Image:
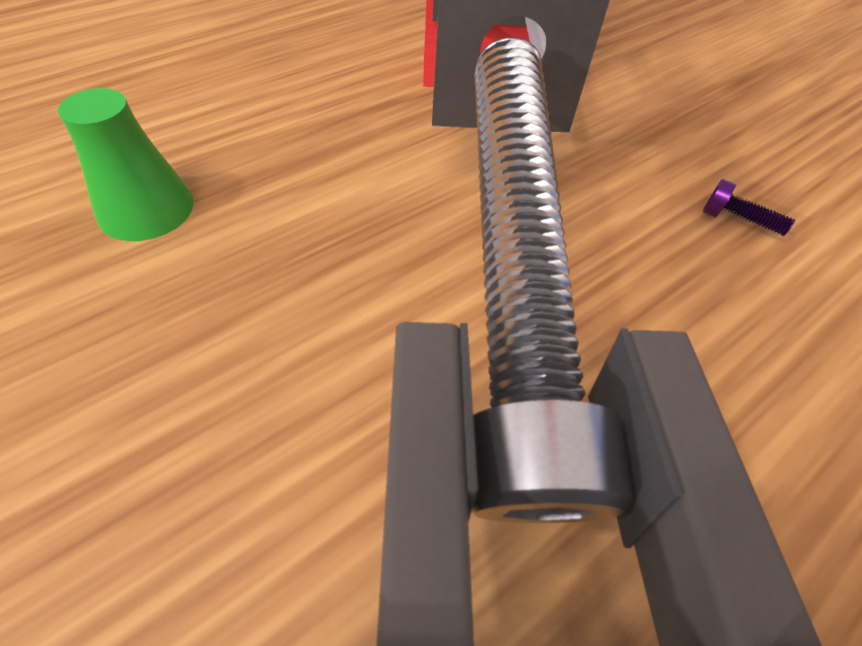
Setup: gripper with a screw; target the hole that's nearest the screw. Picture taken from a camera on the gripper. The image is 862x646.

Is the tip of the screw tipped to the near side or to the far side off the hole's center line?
Near side
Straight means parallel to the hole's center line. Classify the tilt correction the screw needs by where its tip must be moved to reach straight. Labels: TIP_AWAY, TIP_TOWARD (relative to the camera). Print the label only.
TIP_AWAY
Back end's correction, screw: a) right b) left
a
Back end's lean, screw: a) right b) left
b
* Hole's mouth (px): (513, 51)
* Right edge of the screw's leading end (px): (537, 58)
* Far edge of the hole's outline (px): (518, 81)
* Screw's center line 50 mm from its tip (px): (522, 235)
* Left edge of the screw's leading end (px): (478, 73)
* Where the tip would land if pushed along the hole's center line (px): (505, 51)
